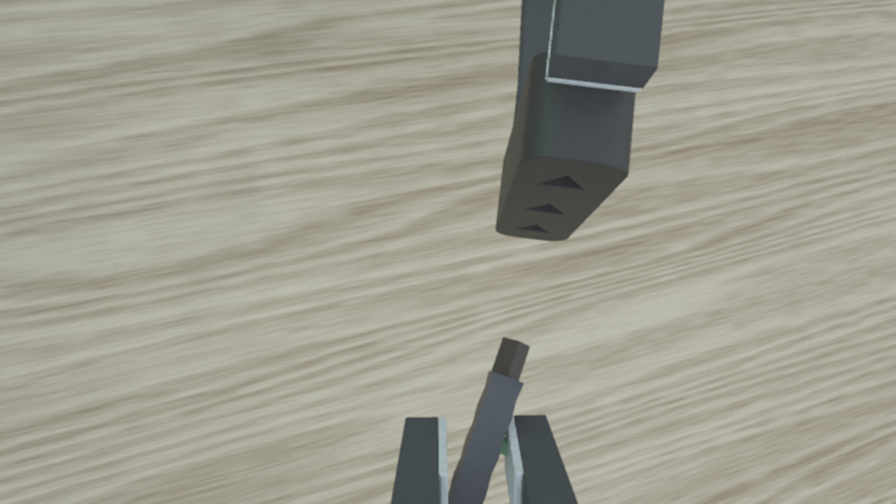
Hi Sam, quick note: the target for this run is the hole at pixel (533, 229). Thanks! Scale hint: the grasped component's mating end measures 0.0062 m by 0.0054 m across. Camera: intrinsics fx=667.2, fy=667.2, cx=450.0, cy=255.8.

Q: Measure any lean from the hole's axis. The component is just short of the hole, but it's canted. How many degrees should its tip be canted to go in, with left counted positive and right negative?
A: +13°

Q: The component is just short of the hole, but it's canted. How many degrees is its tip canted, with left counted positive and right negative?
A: -13°

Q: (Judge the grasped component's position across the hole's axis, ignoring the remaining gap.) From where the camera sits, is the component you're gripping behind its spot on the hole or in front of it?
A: Behind

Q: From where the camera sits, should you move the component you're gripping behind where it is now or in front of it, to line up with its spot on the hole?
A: In front

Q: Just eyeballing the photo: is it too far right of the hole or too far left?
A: It's too far left.
